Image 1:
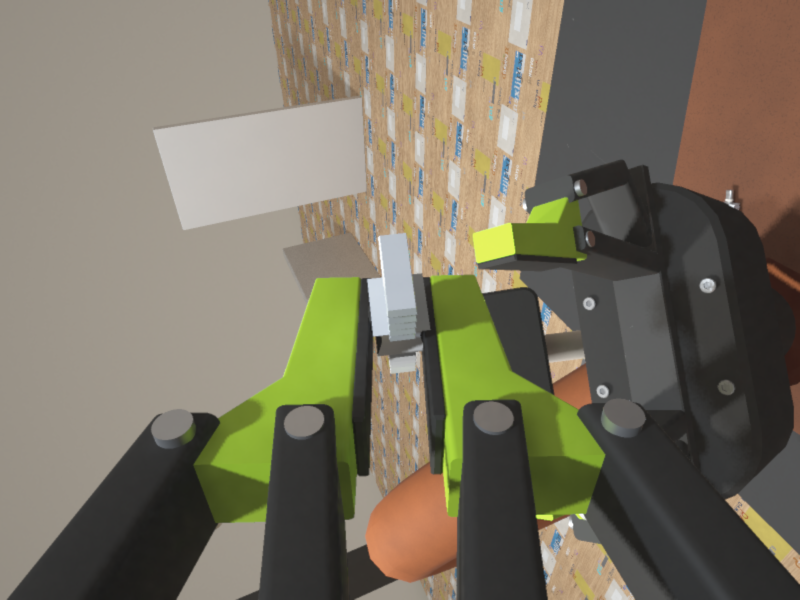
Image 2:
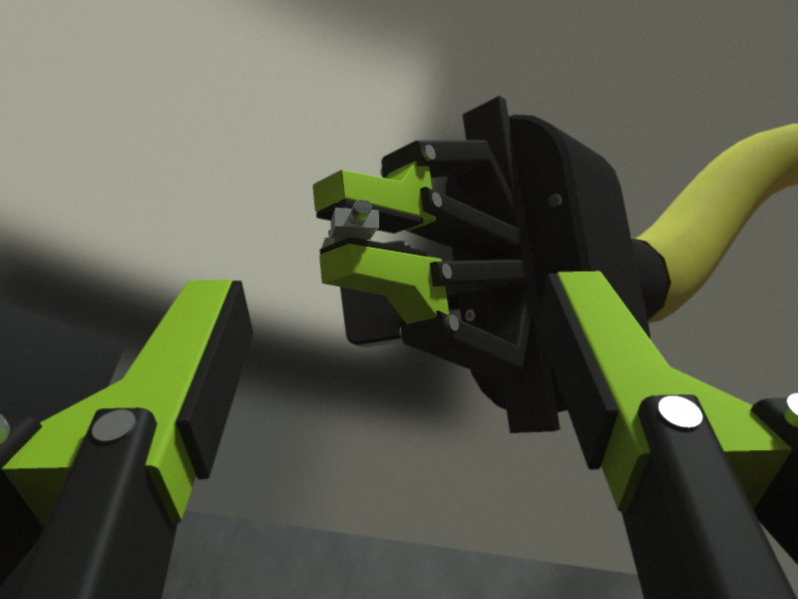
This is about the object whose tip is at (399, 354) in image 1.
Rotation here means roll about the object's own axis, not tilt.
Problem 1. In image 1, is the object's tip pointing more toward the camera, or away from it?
away
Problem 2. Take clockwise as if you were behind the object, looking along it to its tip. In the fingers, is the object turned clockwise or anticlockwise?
anticlockwise
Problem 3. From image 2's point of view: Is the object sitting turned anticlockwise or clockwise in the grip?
clockwise
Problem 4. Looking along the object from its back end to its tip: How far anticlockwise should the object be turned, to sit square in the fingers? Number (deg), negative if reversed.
-5
